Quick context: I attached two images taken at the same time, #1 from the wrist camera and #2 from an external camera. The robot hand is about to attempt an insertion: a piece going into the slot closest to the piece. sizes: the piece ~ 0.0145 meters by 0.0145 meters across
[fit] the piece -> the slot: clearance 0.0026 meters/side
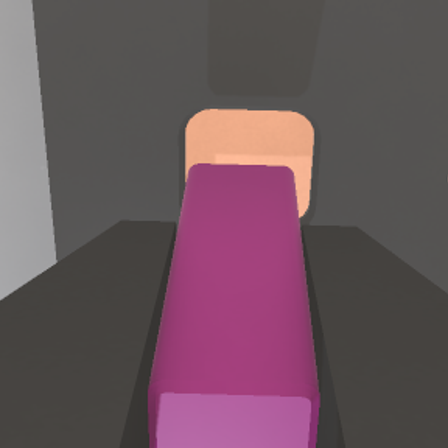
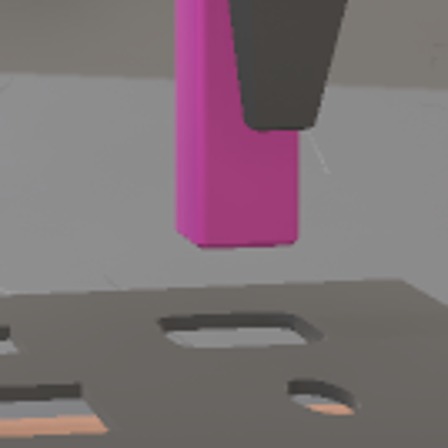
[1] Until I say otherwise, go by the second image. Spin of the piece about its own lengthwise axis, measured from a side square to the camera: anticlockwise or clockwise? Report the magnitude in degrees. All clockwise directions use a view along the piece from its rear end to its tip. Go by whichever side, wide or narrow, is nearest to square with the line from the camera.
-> Anticlockwise, 15 degrees
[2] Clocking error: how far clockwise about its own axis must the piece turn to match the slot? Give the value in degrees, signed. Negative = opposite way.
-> 0
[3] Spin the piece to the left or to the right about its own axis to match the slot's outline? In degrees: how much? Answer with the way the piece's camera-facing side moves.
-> 0 degrees
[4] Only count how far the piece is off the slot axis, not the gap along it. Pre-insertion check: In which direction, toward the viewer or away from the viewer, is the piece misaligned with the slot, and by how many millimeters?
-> Away from the viewer, 1 mm
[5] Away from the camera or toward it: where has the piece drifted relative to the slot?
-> Away from it
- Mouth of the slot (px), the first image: (248, 172)
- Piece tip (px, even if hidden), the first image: (240, 209)
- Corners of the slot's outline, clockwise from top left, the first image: (184, 110), (316, 114), (308, 230), (185, 227)
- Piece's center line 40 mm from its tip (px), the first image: (233, 400)
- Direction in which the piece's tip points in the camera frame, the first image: [0.02, -0.45, 0.90]
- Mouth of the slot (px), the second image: (238, 329)
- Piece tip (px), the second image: (236, 239)
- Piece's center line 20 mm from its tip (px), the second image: (236, 99)
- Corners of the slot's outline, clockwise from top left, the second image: (154, 318), (287, 312), (327, 341), (186, 347)
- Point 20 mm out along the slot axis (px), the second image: (239, 190)
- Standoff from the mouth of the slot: 13 mm
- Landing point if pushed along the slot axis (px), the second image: (235, 327)
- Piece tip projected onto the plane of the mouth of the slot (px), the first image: (241, 172)
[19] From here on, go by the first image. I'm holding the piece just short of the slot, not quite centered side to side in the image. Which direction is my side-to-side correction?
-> Rightward.
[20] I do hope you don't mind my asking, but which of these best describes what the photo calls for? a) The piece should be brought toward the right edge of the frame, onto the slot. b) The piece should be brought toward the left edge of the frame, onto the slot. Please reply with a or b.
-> a
